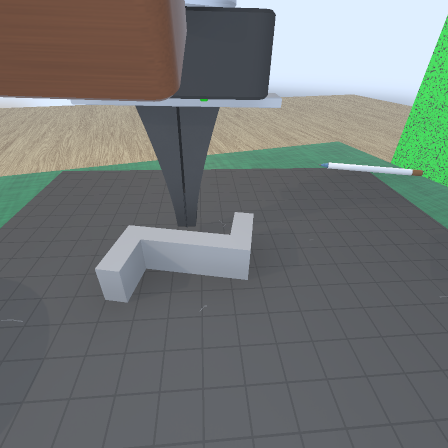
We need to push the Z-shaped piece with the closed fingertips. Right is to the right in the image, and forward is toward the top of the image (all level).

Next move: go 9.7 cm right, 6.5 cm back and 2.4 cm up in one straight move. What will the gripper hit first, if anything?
The Z-shaped piece
